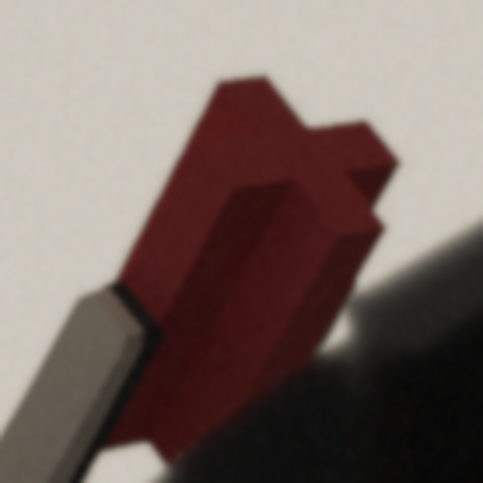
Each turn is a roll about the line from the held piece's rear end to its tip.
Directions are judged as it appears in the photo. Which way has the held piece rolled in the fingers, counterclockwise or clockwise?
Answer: clockwise

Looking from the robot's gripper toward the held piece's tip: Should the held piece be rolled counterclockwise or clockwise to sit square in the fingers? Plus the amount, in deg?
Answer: clockwise, 5°

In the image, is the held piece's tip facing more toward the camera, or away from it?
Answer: toward

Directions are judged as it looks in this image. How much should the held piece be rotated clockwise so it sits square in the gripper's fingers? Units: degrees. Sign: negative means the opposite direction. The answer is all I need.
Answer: -5

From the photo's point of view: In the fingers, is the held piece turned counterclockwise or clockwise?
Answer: clockwise
